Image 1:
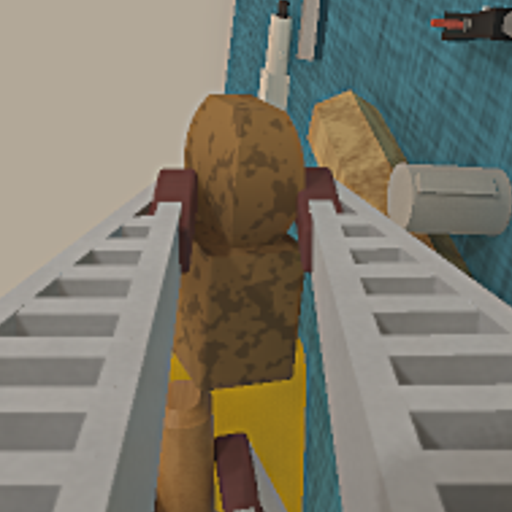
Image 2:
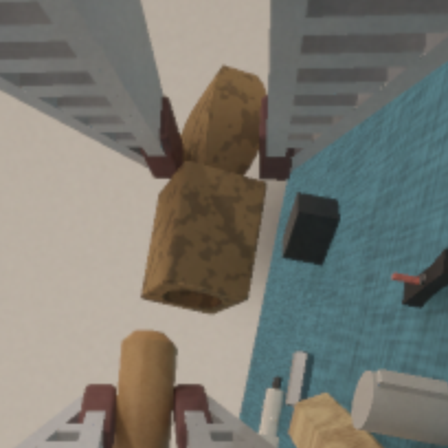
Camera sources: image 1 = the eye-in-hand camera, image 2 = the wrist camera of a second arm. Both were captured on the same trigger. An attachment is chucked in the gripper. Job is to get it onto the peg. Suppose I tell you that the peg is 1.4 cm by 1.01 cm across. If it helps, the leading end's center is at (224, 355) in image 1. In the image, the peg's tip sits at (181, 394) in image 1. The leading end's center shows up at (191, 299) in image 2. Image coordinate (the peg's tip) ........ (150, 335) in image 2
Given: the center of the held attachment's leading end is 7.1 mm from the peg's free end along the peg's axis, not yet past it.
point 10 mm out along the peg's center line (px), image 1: (179, 338)
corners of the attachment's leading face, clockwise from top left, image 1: (159, 333), (245, 323), (295, 379), (199, 393)
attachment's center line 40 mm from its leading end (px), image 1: (245, 113)
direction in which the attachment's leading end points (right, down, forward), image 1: [-0.08, 0.96, 0.26]
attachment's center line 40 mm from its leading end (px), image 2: (226, 94)
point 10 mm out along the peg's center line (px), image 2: (155, 283)
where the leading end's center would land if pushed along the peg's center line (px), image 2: (188, 336)
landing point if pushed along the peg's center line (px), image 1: (225, 394)
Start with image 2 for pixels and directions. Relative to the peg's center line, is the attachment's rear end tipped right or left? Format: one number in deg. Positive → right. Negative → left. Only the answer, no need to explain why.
5.2
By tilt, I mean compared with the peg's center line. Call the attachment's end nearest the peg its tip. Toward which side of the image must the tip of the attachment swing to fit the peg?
Right
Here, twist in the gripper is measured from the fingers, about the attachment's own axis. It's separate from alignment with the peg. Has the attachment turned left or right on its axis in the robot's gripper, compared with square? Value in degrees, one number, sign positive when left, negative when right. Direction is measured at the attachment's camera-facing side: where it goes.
-23.0
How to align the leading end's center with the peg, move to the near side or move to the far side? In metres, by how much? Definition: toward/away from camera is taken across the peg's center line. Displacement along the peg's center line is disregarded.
far side, 0.001 m
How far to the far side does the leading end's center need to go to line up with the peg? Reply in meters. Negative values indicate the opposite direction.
0.001
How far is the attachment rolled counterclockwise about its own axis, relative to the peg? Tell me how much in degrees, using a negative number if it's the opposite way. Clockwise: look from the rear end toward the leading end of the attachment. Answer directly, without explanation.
23.0
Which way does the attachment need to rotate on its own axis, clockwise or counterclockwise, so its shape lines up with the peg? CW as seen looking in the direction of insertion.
clockwise
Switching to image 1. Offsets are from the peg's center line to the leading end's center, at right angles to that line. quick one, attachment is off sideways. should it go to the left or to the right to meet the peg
to the left
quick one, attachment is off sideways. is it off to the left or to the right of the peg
to the right
